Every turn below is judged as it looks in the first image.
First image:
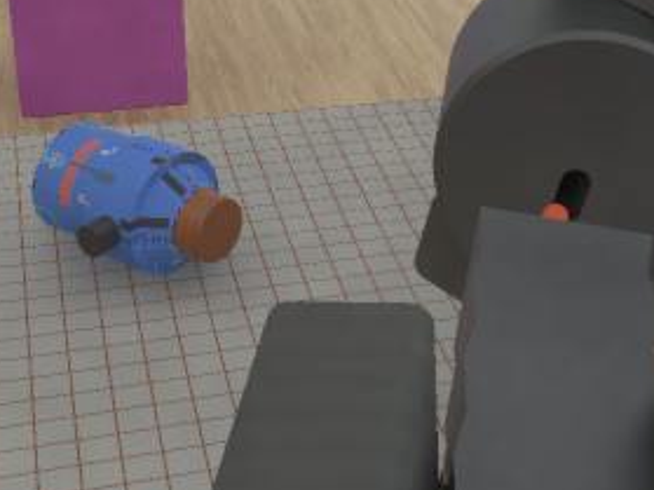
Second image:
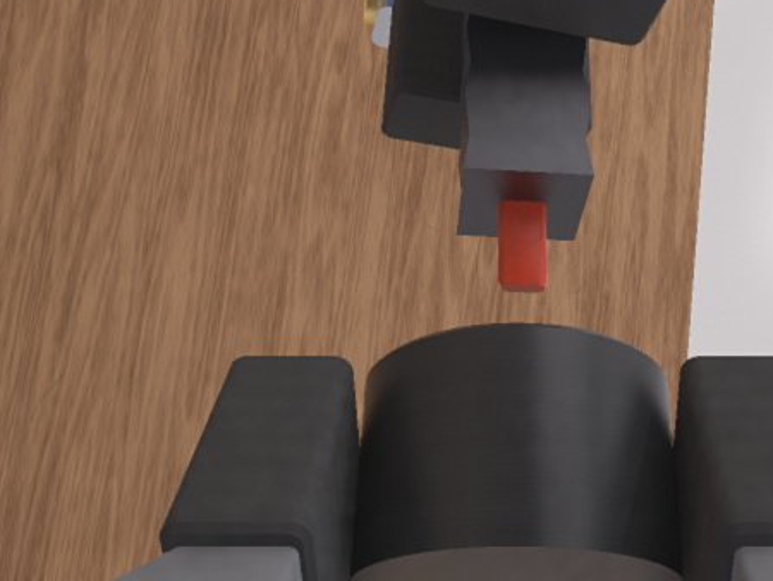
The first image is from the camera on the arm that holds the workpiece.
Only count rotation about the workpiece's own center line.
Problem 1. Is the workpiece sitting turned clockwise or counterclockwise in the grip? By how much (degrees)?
10° clockwise

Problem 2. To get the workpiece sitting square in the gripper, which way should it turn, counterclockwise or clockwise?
counterclockwise
